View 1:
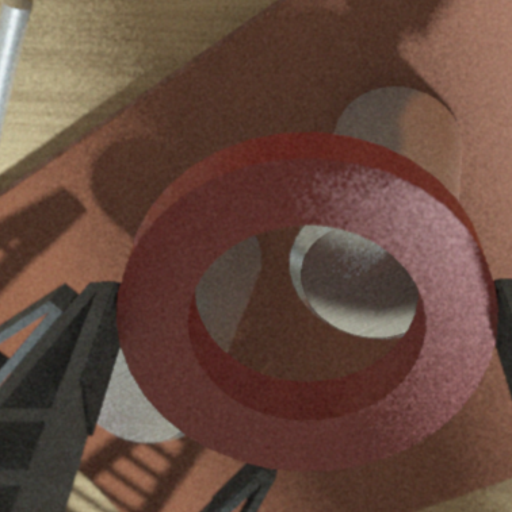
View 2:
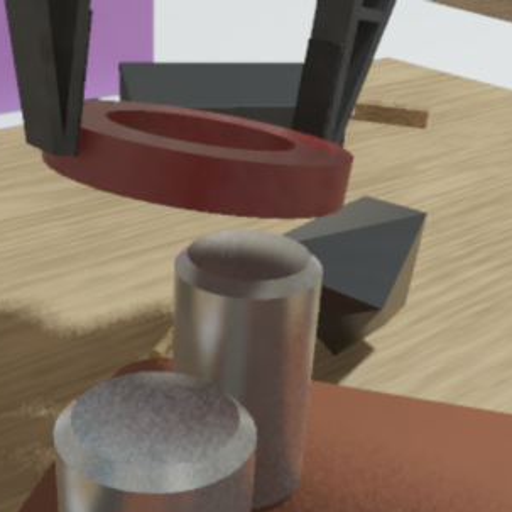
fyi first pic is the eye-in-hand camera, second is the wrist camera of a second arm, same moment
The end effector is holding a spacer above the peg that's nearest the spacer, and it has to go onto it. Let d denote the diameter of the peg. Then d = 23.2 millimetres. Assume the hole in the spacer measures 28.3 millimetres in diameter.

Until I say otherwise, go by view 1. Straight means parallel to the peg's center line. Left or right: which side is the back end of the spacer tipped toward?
Right
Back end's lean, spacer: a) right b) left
a
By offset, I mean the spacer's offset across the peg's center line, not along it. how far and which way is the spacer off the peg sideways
7 mm left
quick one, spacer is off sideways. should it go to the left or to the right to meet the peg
to the right
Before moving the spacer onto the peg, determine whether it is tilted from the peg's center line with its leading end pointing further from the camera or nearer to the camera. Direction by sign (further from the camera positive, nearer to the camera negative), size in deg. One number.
5
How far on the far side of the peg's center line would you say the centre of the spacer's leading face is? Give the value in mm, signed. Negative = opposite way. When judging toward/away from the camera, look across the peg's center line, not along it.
-5
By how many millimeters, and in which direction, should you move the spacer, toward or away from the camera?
5 mm away from the camera
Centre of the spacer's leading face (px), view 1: (306, 292)
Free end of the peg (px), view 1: (367, 282)
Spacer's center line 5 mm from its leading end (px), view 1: (306, 317)
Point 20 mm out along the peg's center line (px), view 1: (346, 384)
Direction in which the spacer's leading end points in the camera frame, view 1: [0.01, -0.39, 0.92]
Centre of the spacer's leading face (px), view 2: (194, 178)
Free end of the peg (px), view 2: (248, 254)
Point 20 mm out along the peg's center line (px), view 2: (256, 124)
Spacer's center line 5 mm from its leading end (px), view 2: (199, 144)
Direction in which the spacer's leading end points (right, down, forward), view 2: [-0.16, 0.91, 0.39]
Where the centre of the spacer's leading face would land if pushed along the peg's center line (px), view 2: (192, 249)
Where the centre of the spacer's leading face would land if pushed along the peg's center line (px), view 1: (322, 241)
